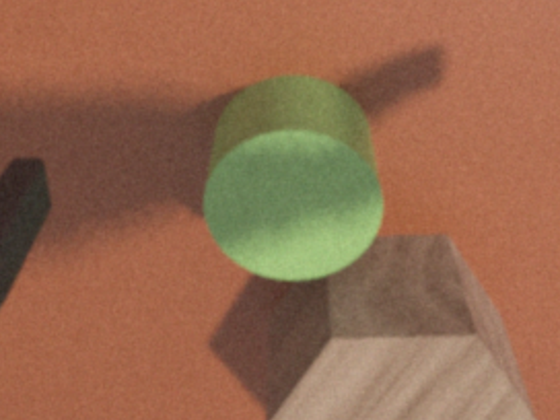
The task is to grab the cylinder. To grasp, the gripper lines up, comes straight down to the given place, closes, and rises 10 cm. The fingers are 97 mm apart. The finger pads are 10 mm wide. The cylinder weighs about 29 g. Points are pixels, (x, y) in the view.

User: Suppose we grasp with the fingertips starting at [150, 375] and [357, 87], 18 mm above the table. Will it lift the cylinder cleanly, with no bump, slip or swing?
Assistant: Yes.
